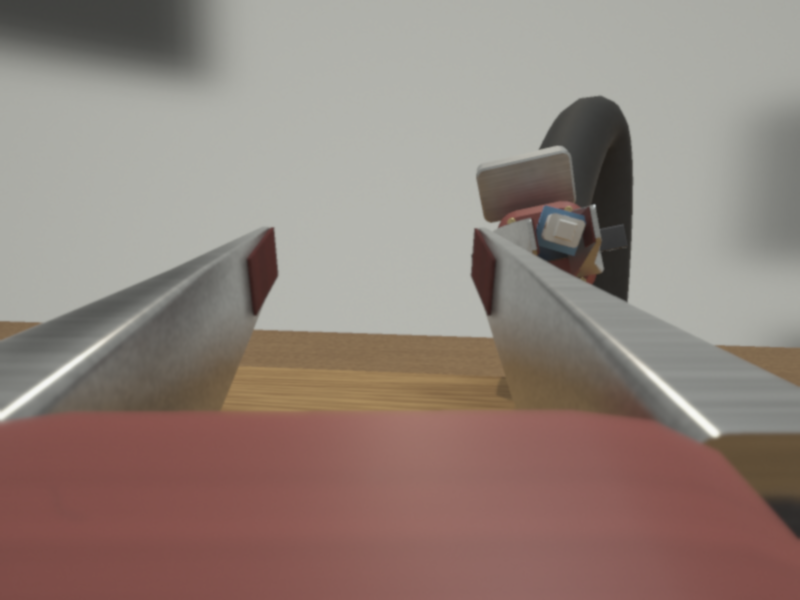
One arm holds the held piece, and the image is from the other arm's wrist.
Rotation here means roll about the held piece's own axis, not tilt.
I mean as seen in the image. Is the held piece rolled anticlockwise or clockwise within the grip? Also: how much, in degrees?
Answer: clockwise, 28 degrees
